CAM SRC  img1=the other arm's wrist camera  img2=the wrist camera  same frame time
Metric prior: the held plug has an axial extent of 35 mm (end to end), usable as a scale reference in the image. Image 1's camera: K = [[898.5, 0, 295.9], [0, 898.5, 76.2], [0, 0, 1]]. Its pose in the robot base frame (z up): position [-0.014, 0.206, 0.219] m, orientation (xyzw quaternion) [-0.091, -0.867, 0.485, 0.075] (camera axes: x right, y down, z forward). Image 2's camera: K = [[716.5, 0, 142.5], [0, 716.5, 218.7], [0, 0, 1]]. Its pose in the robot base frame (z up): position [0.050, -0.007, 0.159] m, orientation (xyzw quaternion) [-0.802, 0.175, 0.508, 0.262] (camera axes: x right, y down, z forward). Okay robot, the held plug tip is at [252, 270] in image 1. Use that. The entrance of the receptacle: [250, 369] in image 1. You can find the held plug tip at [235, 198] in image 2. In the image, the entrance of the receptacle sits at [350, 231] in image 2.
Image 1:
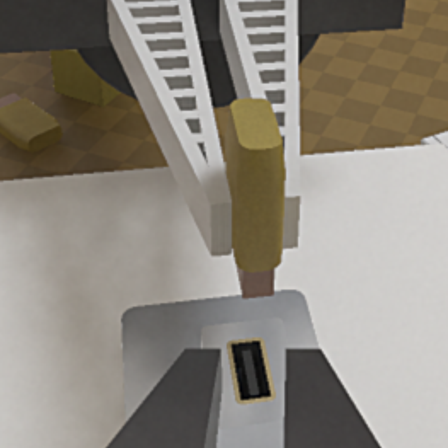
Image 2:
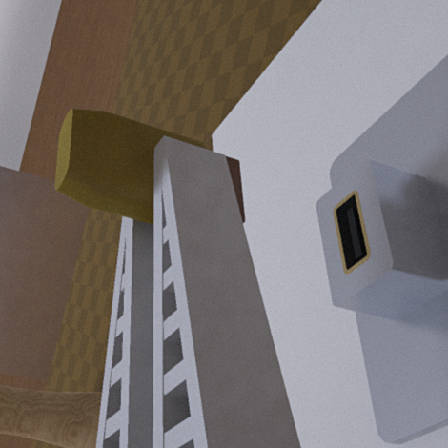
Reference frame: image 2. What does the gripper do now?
It's lined up and straight, so guide it straight in.
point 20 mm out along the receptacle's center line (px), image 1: [251, 300]
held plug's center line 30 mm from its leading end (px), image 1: [255, 145]
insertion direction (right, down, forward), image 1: [-0.04, 0.85, 0.52]
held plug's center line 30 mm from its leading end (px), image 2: [90, 156]
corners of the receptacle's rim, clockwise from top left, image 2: [335, 209], [354, 193], [367, 255], [346, 270]
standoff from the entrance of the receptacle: 27.8 mm
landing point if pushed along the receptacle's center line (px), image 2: [351, 232]
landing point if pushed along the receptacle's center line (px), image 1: [250, 368]
